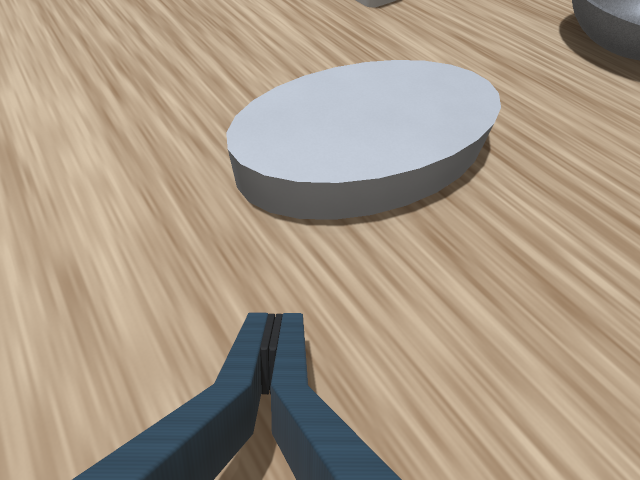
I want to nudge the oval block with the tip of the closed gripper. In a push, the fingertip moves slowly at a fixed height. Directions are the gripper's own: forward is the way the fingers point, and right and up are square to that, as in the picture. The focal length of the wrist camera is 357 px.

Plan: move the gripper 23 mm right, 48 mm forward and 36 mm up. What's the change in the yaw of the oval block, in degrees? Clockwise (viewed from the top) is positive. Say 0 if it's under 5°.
0
